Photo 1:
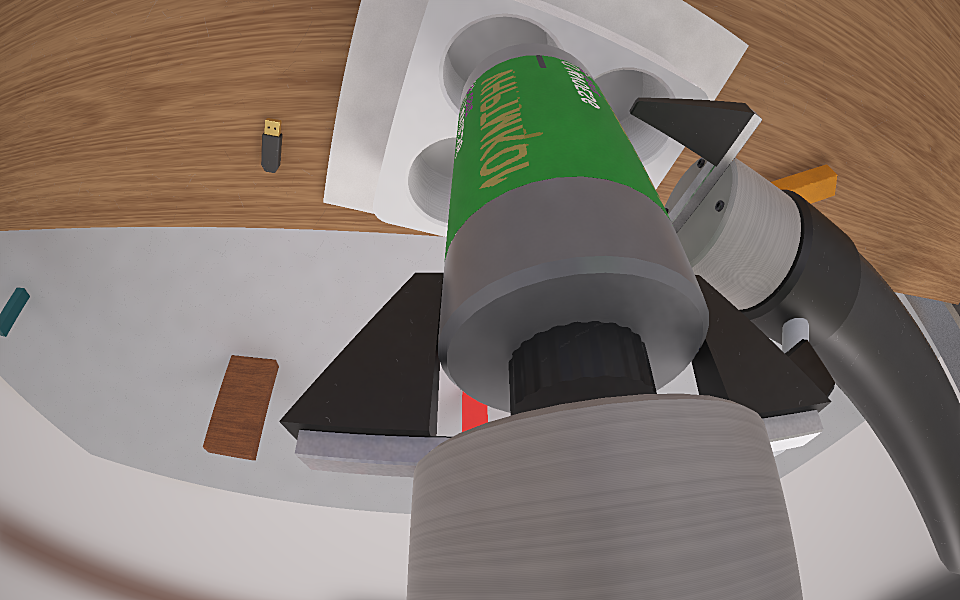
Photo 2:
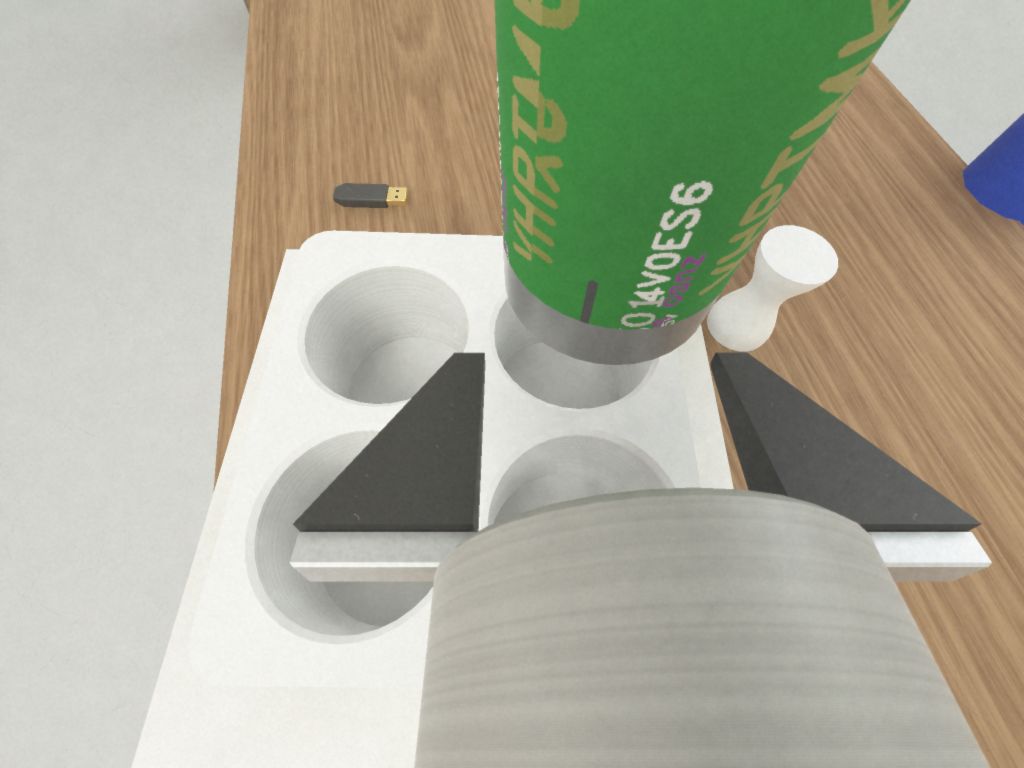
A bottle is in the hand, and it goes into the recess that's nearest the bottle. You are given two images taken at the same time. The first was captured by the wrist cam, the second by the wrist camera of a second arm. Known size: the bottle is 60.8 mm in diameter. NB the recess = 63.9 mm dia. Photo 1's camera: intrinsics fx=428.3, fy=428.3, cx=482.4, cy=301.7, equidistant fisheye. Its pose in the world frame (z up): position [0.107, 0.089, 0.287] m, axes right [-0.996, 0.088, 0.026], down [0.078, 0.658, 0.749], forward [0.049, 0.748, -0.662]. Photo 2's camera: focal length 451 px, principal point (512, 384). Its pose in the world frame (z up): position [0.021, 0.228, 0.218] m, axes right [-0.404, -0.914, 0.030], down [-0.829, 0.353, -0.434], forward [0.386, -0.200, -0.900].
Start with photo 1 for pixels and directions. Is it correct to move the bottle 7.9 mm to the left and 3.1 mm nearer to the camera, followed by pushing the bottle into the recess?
Yes. It's already straight, so go ahead.
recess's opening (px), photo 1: (504, 75)
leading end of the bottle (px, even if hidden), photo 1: (530, 106)
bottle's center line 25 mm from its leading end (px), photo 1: (536, 132)
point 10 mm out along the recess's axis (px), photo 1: (505, 81)
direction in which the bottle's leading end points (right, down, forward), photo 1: [0.00, -0.77, 0.64]
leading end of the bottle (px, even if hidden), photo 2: (605, 280)
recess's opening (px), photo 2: (575, 332)
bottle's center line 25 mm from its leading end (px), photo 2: (622, 215)
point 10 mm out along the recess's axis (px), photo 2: (579, 317)
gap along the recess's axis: 42.4 mm
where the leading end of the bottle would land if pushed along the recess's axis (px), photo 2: (581, 350)
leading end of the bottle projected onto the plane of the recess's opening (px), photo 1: (520, 77)
